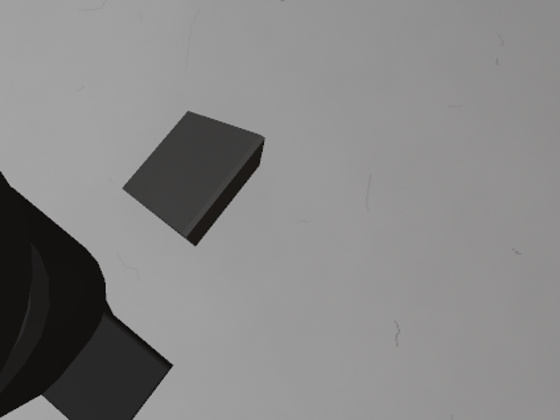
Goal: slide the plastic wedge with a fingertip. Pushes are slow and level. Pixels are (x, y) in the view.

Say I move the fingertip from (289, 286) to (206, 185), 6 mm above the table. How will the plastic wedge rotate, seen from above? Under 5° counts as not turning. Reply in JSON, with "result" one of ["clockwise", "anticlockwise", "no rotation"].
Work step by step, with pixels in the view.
In the view, it goes mostly up.
The center of mass is at (199, 178). Projected to the push's height, it's at (201, 182).
The push's line passes through the center of mass.
Pushing up, through the center of mass, slides it with almost no turn.
Answer: {"result": "no rotation"}
